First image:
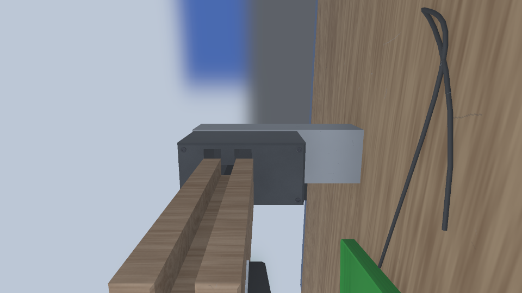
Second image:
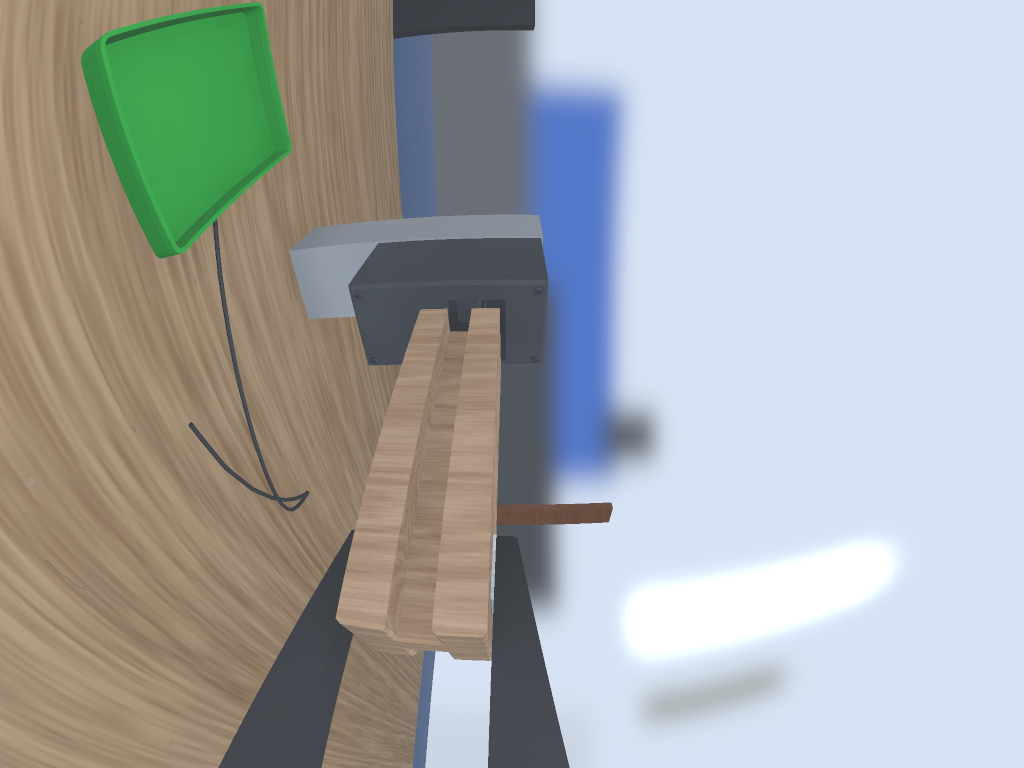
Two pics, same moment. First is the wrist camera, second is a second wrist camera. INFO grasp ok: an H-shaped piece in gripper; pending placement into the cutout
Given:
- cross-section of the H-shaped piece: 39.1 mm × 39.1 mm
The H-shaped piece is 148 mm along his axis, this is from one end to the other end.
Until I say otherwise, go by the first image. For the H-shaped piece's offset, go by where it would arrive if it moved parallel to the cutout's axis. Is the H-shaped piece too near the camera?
No
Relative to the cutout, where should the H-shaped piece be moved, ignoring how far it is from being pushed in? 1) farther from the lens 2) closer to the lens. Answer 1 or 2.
2
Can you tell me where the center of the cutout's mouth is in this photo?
(228,172)
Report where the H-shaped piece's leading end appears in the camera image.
(229,182)
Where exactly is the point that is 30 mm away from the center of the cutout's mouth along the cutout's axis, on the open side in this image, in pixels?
(223,184)
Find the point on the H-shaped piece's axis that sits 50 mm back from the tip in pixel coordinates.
(220,208)
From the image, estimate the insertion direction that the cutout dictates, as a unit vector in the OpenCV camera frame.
[0.00, -0.21, 0.98]
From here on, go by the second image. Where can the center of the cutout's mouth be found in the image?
(469,331)
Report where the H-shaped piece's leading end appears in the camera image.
(462,339)
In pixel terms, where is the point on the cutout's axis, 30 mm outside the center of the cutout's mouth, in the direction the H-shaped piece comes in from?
(464,365)
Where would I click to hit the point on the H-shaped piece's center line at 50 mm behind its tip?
(451,408)
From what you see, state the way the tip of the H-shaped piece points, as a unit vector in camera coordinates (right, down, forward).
[0.00, -0.66, 0.75]
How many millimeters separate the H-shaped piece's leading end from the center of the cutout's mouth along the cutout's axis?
13.7 mm
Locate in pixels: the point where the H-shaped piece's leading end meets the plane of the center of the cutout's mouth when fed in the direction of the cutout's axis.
(465,325)
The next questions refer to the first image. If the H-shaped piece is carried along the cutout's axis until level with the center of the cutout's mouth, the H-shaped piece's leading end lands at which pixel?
(230,176)
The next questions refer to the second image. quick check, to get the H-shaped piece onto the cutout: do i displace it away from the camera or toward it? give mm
away from the camera, 3.5 mm
